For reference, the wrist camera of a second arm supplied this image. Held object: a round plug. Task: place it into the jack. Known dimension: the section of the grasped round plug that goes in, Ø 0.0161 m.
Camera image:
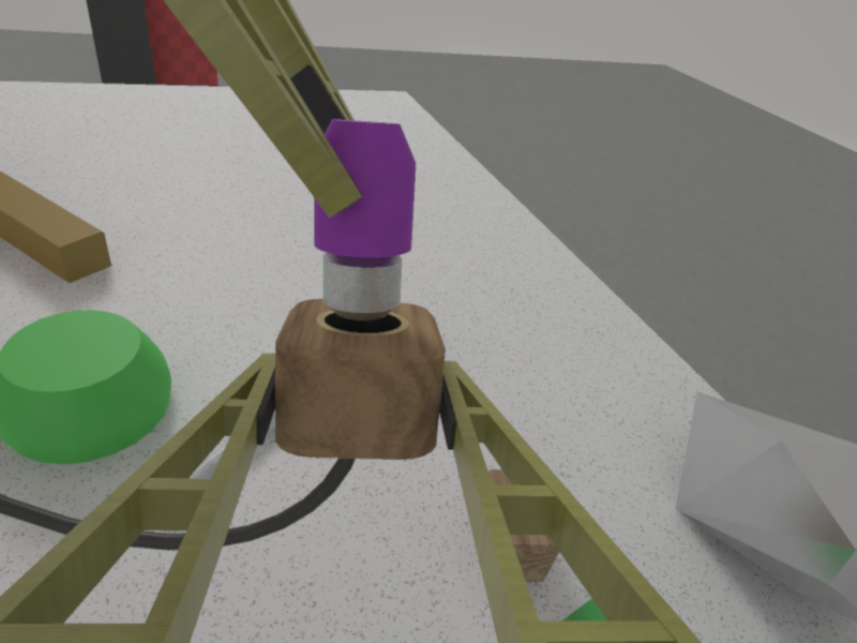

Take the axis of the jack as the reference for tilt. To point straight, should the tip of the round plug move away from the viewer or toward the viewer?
toward
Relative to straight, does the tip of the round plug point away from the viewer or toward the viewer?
away
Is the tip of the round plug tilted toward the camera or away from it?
away
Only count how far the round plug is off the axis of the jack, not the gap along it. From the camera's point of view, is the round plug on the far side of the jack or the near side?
The near side
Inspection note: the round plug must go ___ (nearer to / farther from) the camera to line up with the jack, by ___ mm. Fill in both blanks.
Farther from, 3.1 mm
